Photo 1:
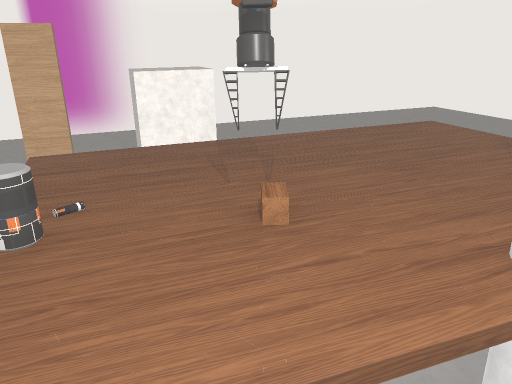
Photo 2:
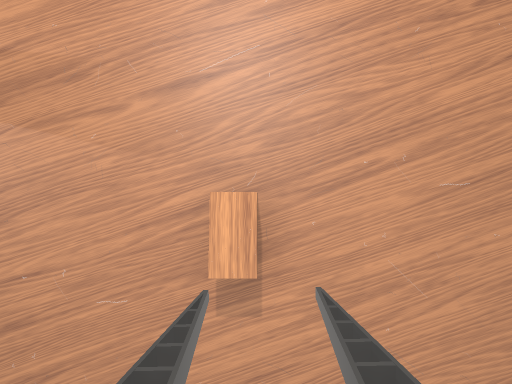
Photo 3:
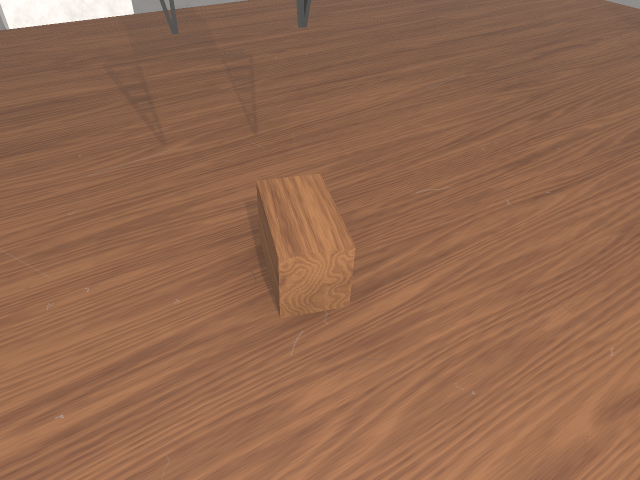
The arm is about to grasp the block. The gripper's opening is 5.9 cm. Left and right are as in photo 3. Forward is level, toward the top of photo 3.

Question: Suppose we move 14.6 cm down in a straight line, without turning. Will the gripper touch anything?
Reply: Yes.
